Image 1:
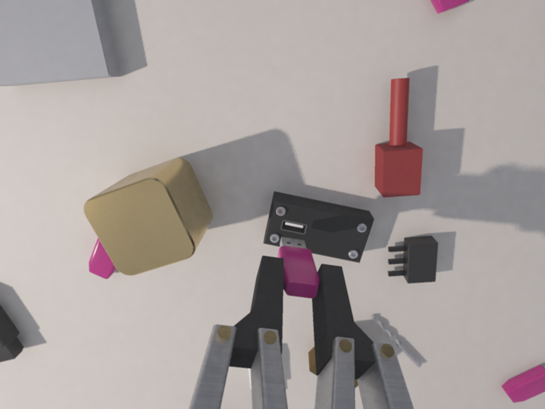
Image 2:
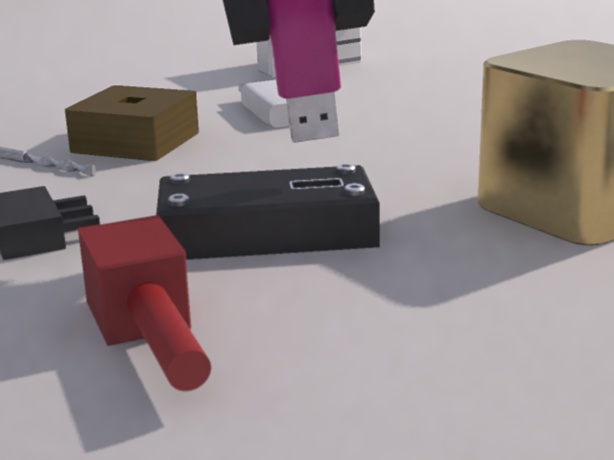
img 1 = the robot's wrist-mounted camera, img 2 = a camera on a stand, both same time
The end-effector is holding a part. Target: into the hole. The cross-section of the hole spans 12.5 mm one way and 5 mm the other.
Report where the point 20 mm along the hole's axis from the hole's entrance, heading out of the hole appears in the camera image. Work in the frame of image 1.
[294, 244]
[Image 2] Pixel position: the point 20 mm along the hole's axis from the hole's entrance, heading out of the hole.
[314, 107]
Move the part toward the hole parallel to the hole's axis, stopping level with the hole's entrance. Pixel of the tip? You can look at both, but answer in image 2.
[316, 179]
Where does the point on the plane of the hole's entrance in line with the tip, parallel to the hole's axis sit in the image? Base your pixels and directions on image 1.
[292, 232]
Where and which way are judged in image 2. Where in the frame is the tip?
[315, 137]
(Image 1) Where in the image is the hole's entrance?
[293, 227]
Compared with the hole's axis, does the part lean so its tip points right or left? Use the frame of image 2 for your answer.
right
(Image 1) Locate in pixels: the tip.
[292, 242]
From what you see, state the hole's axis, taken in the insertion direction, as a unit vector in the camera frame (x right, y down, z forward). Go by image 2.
[0.03, 0.92, 0.39]
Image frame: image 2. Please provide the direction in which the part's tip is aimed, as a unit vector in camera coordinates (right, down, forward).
[0.12, 0.91, 0.39]
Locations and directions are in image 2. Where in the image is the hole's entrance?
[316, 183]
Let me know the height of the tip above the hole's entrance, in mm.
11.4 mm
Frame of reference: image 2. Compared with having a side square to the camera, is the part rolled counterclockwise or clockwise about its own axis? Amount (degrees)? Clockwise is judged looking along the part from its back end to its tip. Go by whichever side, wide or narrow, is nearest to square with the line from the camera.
counterclockwise, 5°
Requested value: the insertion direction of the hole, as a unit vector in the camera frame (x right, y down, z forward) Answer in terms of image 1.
[0.04, -0.35, 0.94]
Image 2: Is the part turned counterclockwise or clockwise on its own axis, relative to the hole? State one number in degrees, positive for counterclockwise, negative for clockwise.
1
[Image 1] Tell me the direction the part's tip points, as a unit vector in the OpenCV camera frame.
[-0.05, -0.37, 0.93]
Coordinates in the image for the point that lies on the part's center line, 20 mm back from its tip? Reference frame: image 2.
[305, 60]
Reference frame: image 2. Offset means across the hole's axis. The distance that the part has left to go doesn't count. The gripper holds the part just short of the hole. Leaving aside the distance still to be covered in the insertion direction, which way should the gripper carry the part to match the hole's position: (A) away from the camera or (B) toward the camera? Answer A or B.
B
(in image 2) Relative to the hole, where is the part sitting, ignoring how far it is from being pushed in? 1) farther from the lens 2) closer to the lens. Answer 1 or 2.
1
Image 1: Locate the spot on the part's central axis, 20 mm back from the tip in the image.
[296, 263]
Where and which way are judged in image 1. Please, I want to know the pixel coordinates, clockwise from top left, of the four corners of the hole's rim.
[283, 220], [306, 225], [304, 233], [281, 229]
